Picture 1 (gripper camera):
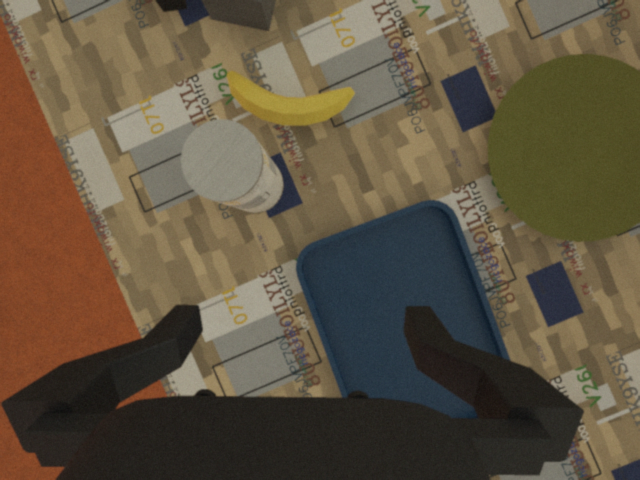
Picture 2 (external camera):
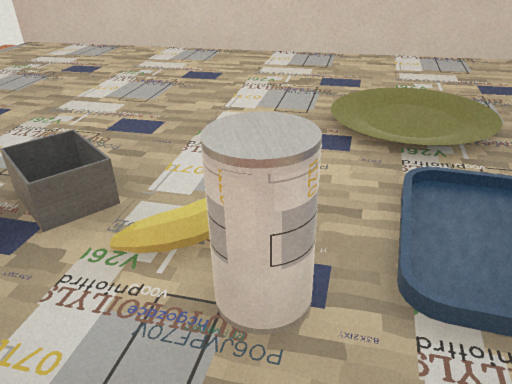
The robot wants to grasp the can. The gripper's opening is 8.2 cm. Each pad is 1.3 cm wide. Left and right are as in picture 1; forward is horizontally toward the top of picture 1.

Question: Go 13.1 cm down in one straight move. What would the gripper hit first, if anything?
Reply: Nothing
